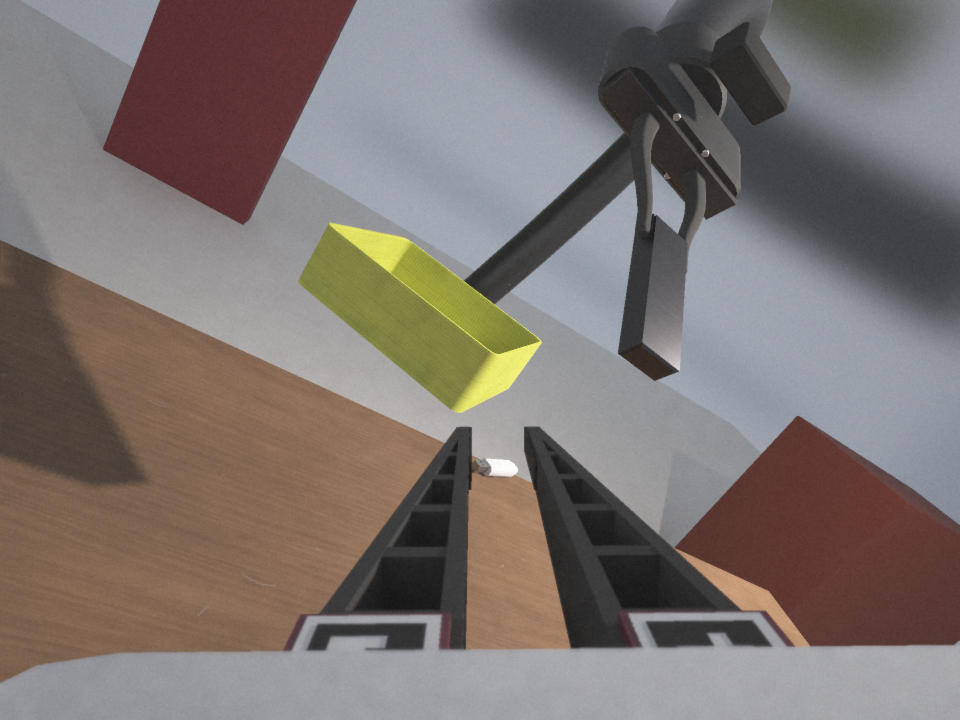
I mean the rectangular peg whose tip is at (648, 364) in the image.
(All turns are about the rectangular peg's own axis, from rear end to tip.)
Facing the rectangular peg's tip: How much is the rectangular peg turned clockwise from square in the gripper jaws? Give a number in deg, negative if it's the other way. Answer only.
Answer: -5

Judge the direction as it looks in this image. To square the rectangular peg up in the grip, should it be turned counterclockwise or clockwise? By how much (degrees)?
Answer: Clockwise, 5°
